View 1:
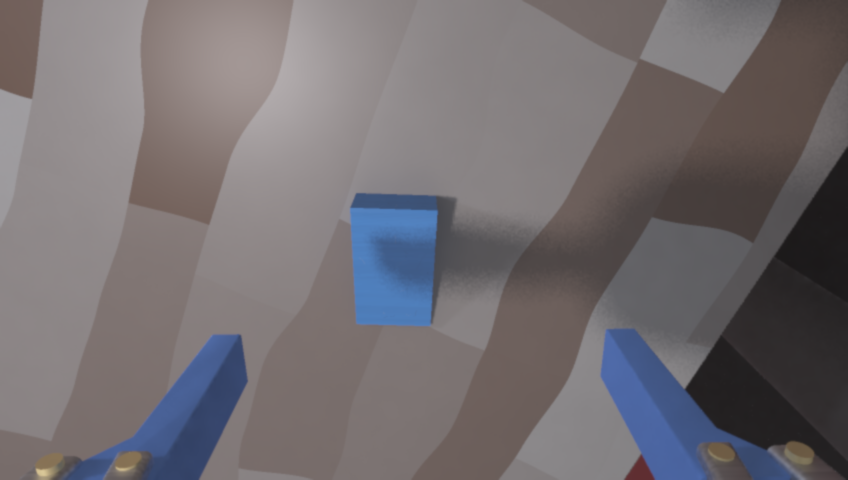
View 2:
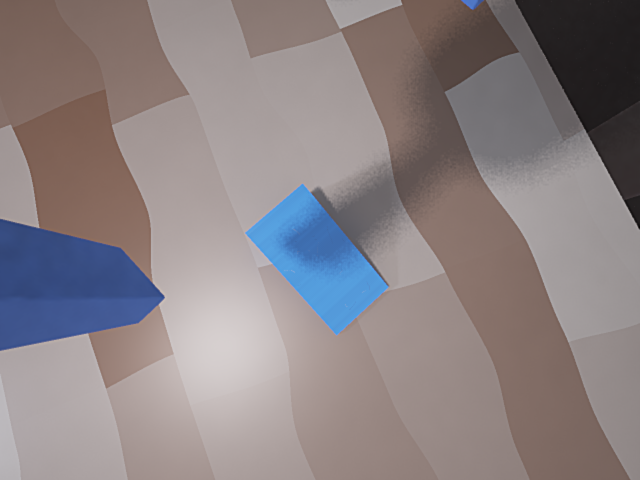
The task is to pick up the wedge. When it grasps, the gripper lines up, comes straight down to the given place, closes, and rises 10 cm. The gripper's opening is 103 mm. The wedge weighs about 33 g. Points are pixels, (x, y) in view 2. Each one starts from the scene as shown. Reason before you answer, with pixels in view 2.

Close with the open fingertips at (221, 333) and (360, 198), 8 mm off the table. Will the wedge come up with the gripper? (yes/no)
Way in: clear.
The fingers overlap it by 12 mm from their tips.
Width at the pads: 37 mm
Once gripped, the pads press on it head-on.
Weight: about 33 g
Center of mass: (308, 249), 1 mm horizontally from the middle of where it's gripped
The pads can hold that.
Answer: yes

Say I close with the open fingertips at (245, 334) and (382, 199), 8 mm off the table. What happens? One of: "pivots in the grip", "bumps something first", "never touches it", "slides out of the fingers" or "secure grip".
Way in: clear.
The fingers overlap it by 9 mm from their tips.
Width at the pads: 38 mm
Once gripped, the pads press on it head-on.
Weight: about 33 g
Center of mass: (308, 249), 8 mm horizontally from the middle of where it's gripped
The pads can hold that.
Answer: secure grip

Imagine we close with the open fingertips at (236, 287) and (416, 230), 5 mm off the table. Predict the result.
Way in: clear.
The fingers overlap it by 15 mm from their tips.
Width at the pads: 45 mm
Once gripped, the pads press on it about 15° from head-on.
Weight: about 33 g
Center of mass: (308, 249), 7 mm horizontally from the middle of where it's gripped
The pads can hold that.
Answer: It's held firmly, and lifts cleanly.

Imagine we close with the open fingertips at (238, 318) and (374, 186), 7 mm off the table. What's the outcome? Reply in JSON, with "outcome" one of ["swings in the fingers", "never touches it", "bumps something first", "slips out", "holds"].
Way in: clear.
The fingers overlap it by 13 mm from their tips.
Width at the pads: 38 mm
Once gripped, the pads press on it head-on.
Weight: about 33 g
Center of mass: (308, 249), 0 mm horizontally from the middle of where it's gripped
The pads can hold that.
Answer: {"outcome": "holds"}
